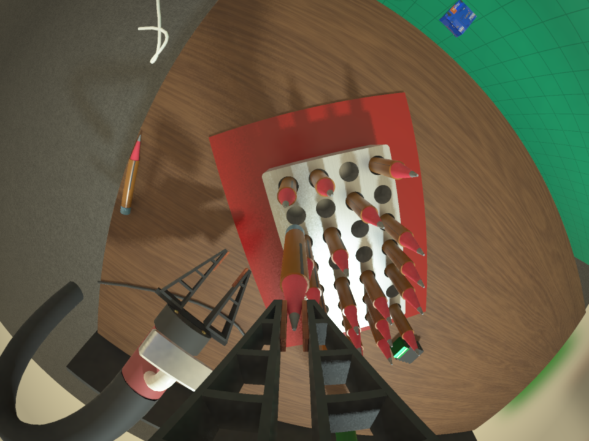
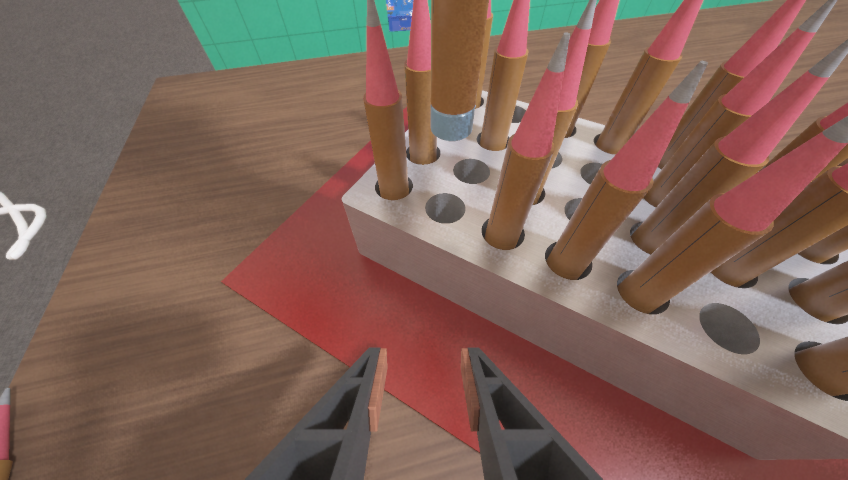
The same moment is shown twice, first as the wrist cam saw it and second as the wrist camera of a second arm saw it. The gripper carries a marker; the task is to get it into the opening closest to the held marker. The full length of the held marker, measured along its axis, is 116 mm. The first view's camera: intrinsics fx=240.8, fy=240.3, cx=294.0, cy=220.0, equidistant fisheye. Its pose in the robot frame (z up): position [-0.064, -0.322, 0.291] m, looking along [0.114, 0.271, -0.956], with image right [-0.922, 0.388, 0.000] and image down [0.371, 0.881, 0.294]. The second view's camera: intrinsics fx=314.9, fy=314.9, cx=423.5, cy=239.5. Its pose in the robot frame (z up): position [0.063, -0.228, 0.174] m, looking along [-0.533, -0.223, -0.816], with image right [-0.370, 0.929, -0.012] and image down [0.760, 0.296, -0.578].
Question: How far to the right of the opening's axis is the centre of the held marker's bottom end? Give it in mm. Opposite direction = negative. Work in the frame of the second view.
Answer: +0.4

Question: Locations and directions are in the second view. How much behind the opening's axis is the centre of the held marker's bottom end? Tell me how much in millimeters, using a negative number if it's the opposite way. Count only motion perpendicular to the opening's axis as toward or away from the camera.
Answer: -2.1

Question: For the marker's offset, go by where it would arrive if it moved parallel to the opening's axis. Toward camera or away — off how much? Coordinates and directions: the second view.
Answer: 2.1 mm toward the camera.
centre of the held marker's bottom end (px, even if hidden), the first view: x=294, y=233
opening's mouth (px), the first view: x=296, y=215
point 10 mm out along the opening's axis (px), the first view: x=296, y=218
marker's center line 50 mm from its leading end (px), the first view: x=294, y=259
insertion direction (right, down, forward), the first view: [0.00, -0.29, 0.96]
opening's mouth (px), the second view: x=445, y=207
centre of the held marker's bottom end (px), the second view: x=451, y=129
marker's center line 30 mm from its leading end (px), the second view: x=456, y=45
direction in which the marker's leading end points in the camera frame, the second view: [0.01, 0.58, 0.82]
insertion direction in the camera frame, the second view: [0.01, 0.58, 0.82]
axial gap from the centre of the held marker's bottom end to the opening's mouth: 47.6 mm
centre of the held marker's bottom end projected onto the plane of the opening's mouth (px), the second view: x=445, y=210
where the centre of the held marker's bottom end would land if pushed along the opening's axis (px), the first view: x=294, y=217
